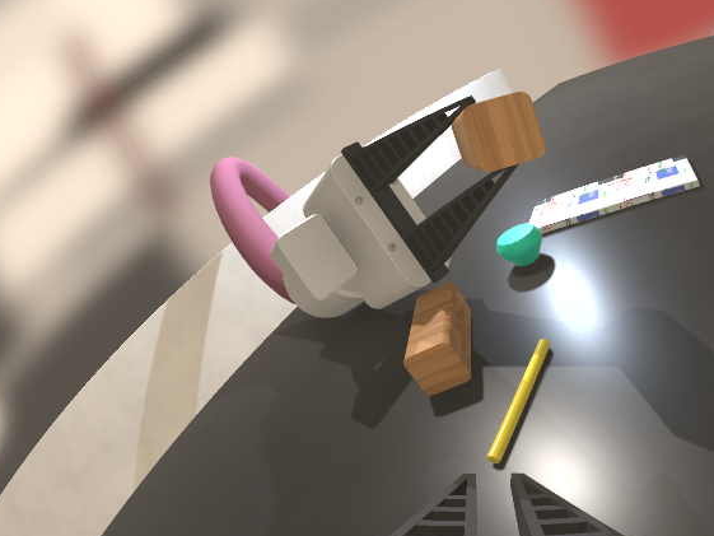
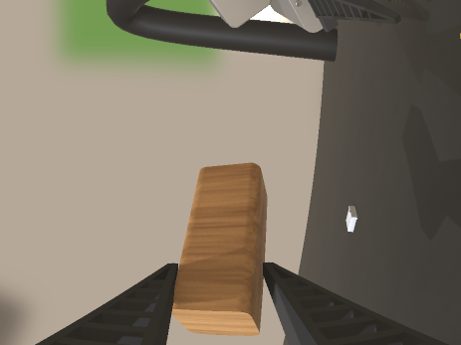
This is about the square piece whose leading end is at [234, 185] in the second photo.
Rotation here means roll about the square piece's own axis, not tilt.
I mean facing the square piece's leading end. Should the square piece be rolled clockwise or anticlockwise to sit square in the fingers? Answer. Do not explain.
anticlockwise
